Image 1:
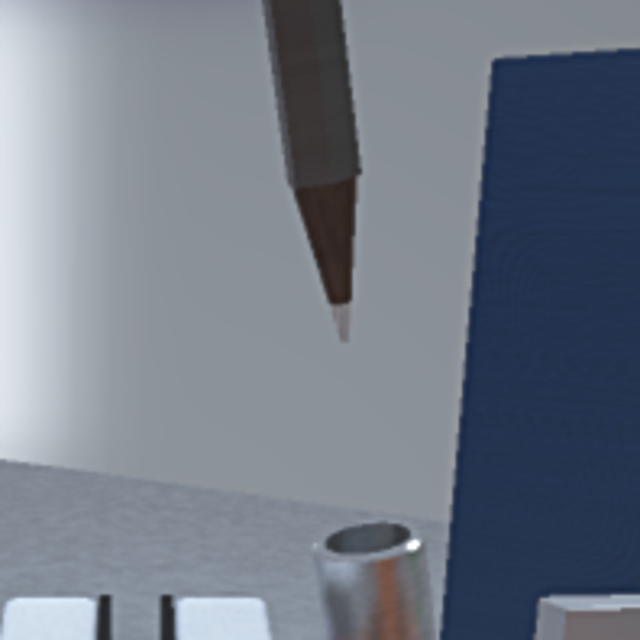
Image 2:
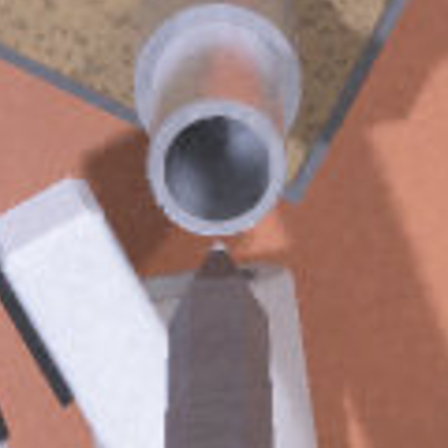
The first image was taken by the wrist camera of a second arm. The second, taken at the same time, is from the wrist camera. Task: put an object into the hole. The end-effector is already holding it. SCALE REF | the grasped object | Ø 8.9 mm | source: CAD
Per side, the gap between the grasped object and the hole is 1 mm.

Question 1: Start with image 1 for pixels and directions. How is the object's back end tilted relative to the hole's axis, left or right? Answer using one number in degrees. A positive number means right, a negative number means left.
0
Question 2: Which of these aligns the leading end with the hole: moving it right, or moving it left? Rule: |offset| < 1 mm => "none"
none
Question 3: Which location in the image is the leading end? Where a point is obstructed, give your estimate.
[345, 341]
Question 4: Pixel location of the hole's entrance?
[367, 538]
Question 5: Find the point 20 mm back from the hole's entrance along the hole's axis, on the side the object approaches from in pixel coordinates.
[347, 384]
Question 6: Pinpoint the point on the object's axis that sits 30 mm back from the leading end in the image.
[311, 76]
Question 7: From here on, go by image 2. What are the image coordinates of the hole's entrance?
[217, 169]
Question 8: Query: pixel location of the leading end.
[218, 246]
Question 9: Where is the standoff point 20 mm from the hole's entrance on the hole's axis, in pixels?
[217, 237]
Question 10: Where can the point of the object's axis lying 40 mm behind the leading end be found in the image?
[218, 413]
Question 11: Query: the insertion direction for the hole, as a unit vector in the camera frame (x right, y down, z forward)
[0.00, -0.53, 0.85]
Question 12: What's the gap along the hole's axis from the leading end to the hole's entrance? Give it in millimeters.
24.9 mm
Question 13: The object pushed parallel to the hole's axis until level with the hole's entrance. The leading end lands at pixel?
[218, 160]
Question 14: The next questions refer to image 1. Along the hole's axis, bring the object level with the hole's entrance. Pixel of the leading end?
[370, 535]
